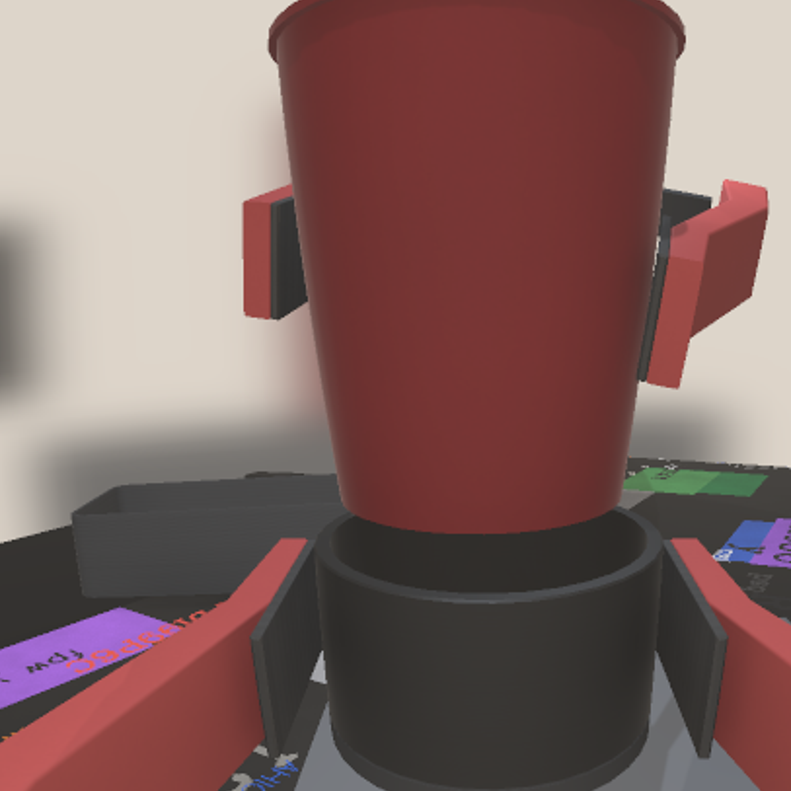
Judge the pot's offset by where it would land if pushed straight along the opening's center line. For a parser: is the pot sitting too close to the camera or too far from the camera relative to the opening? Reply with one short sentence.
It is too far from the camera.
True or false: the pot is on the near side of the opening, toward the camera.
False
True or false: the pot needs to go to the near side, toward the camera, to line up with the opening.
True
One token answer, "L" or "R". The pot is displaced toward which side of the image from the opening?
L
